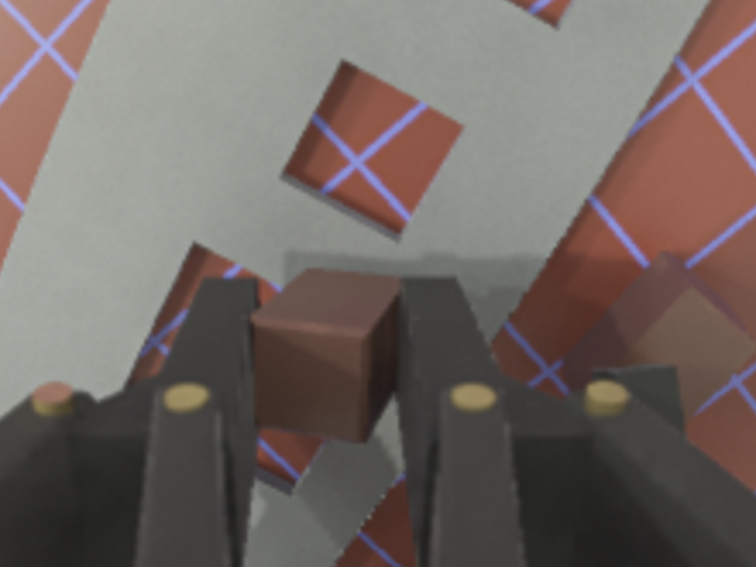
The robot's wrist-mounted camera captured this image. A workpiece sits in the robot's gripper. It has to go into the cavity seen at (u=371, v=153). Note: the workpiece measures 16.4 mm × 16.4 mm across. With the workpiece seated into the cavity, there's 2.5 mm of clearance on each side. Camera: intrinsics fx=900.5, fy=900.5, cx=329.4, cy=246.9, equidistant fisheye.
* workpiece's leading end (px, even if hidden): (357, 320)
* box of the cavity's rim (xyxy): [278, 58, 468, 243]
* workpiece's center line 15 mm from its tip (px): (331, 352)
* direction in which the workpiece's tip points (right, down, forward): [0.28, -0.24, 0.93]
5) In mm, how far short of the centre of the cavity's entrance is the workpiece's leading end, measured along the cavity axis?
Hard to tell from nearly end-on: about 0 to 5 mm. A side view would settle it.
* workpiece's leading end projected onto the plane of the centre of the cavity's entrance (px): (358, 314)
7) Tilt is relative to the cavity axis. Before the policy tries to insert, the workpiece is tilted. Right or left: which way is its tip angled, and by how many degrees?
Right, 11 degrees
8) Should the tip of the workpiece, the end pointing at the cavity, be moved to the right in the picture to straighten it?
No
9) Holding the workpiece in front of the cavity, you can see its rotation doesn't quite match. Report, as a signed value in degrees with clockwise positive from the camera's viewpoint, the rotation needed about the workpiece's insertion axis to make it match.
+28 degrees
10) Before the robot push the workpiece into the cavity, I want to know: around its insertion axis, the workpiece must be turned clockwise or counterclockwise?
Clockwise
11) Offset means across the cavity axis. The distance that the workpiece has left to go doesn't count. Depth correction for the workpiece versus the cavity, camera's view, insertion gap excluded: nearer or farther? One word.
nearer
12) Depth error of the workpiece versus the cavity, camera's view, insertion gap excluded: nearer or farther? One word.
farther
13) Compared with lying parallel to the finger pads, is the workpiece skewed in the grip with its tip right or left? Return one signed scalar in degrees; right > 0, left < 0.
+16
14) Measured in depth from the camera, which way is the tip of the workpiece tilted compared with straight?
Away from the camera
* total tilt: 11 degrees
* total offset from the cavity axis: 27.0 mm
